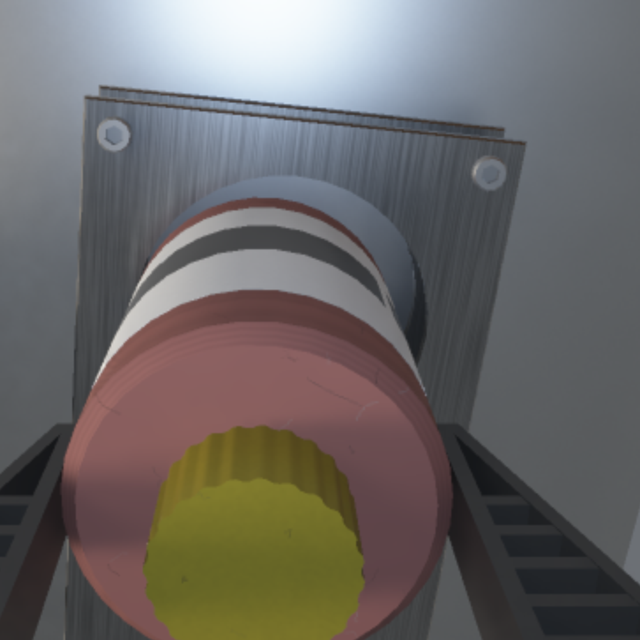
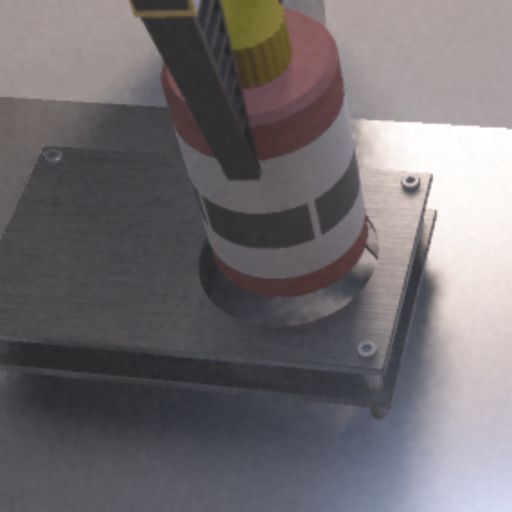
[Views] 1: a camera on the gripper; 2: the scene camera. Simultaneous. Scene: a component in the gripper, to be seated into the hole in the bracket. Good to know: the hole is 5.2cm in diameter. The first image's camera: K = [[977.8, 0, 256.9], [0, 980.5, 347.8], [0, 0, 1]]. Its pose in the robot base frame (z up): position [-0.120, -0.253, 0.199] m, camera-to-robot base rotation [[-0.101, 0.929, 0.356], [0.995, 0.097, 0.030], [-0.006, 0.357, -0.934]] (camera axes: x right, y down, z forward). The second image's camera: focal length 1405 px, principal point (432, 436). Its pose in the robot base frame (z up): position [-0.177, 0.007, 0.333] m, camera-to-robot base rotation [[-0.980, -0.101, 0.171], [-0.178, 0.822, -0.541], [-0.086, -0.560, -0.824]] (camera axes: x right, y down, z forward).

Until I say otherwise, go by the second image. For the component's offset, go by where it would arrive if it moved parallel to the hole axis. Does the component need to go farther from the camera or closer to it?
Closer to the camera, by 2.8 mm.
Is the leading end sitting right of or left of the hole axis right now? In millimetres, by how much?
1.9 mm right
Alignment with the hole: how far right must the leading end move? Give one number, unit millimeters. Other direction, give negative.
-1.9
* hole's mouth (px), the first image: (280, 322)
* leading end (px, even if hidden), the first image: (262, 320)
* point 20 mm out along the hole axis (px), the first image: (283, 364)
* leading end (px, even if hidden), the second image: (291, 242)
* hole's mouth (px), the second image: (288, 255)
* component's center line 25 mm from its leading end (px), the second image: (276, 179)
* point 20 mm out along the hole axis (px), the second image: (275, 206)
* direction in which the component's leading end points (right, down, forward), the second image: [0.08, 0.57, 0.82]
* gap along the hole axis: 1.8 mm
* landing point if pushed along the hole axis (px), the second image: (292, 246)
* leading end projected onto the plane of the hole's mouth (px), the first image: (262, 317)
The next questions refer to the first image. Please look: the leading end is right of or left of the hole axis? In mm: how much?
3.2 mm left
